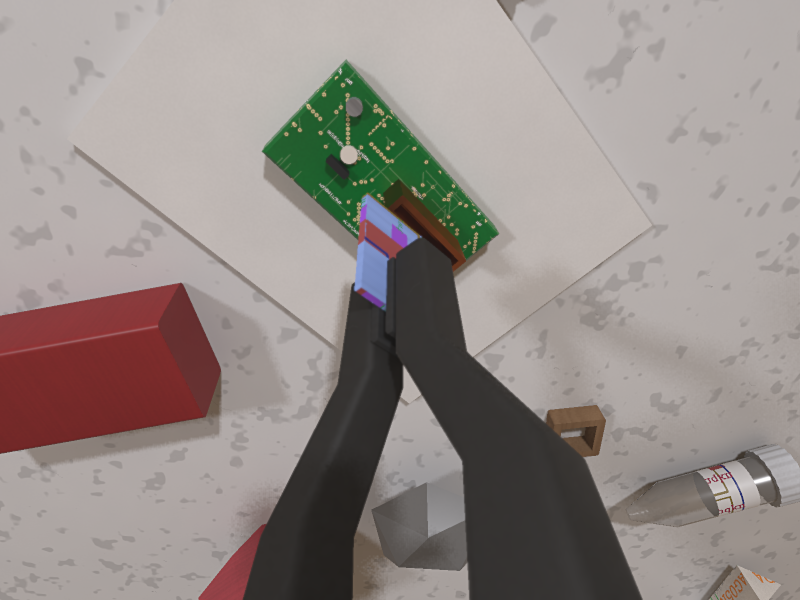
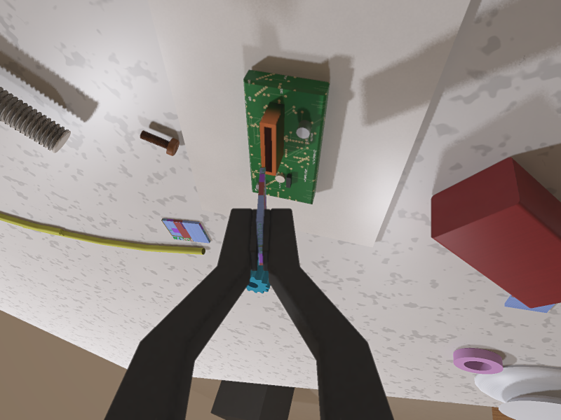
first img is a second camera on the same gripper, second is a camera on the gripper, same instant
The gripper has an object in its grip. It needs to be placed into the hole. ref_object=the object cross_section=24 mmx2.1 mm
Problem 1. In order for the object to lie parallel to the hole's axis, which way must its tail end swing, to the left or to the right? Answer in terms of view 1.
right

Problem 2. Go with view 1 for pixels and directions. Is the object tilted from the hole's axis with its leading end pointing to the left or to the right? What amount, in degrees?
right, 8.2 degrees

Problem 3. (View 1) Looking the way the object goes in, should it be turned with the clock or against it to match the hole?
With it

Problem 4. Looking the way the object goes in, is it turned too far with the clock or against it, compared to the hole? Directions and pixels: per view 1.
Against it

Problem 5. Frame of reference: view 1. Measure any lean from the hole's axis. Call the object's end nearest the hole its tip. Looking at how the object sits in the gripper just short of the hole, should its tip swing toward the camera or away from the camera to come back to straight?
Its tip should swing 15.1° away from the camera.

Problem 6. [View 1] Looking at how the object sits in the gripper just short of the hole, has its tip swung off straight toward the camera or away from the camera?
Its tip has swung 15.1° toward the camera.

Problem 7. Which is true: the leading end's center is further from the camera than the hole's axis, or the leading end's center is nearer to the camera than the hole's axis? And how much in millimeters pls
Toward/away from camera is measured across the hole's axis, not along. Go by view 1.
nearer, 11.2 mm

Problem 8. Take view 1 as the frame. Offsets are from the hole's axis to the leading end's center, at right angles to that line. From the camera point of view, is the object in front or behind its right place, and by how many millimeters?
In front, 11.2 mm
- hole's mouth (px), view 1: (427, 236)
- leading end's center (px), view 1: (398, 221)
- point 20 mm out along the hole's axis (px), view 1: (437, 269)
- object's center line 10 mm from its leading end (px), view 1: (398, 247)
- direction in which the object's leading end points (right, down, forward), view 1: [0.00, -0.75, 0.67]
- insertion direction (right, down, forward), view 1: [-0.08, -0.52, 0.85]
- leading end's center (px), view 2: (263, 189)
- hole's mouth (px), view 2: (268, 151)
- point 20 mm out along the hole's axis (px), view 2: (254, 185)
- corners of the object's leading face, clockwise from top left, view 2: (260, 166), (265, 166), (266, 209), (262, 209)
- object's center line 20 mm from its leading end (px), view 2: (261, 222)
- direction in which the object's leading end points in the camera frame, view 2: [0.00, -0.68, 0.73]
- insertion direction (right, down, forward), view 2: [0.25, -0.76, 0.60]
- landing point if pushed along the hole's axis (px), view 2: (270, 172)
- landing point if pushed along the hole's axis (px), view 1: (395, 207)

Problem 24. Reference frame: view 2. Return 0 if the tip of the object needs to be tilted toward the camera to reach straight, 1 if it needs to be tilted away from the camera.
0

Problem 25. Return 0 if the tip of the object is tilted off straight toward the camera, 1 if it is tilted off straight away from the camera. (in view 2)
1
